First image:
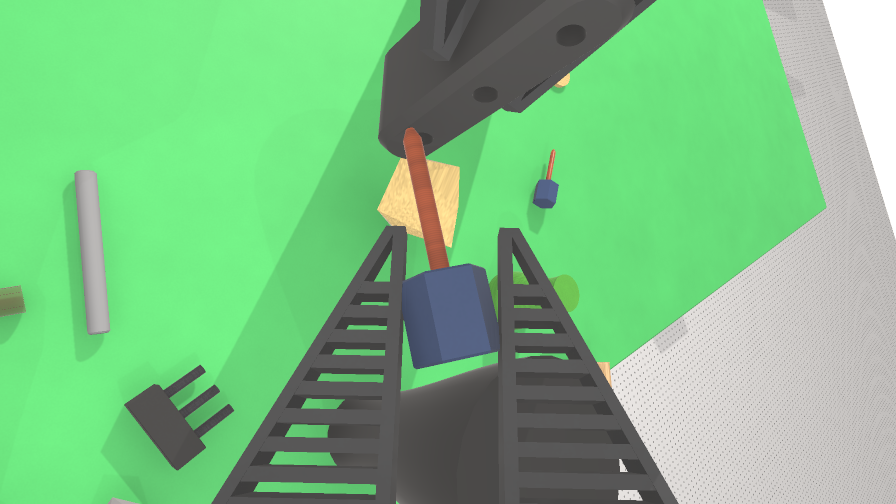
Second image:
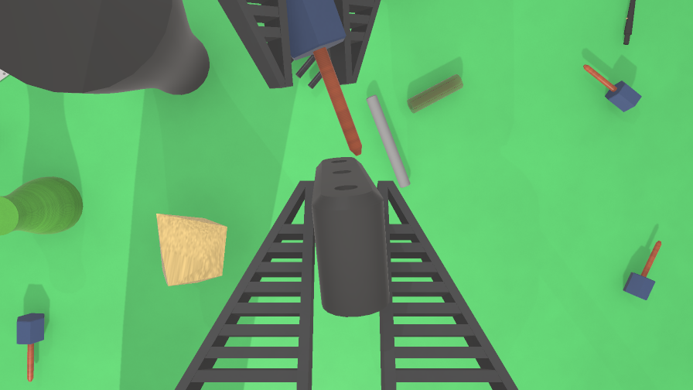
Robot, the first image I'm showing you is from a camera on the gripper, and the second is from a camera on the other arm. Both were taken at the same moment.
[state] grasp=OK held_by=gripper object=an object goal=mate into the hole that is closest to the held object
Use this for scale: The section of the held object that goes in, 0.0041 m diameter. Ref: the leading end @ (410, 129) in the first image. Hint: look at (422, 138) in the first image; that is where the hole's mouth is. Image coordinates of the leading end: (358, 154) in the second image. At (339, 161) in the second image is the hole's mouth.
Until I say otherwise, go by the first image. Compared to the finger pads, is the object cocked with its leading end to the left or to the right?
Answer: Left
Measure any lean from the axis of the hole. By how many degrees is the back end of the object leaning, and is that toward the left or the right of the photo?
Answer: 14°, toward the right.
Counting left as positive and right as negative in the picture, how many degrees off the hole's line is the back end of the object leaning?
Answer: -14°
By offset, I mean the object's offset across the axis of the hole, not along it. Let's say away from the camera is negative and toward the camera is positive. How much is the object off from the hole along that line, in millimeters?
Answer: +6.7 mm
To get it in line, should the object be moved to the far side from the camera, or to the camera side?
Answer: To the far side from the camera, 6.7 mm.
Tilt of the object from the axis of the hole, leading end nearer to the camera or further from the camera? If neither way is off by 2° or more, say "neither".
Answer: Nearer
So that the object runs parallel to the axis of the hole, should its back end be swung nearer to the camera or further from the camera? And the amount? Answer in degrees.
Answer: Nearer, 8°
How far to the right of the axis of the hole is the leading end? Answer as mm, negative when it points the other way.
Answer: -2.8
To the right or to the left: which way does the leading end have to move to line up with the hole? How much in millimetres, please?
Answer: Right, 2.8 mm
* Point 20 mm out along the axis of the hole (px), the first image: (418, 218)
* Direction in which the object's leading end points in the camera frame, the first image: [-0.21, -0.96, 0.20]
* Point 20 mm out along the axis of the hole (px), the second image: (333, 96)
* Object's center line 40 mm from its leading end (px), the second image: (309, 24)
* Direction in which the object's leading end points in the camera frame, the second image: [0.35, 0.90, 0.24]
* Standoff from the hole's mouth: 2.1 mm
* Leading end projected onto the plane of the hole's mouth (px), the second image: (359, 161)
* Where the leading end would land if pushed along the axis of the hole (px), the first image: (410, 121)
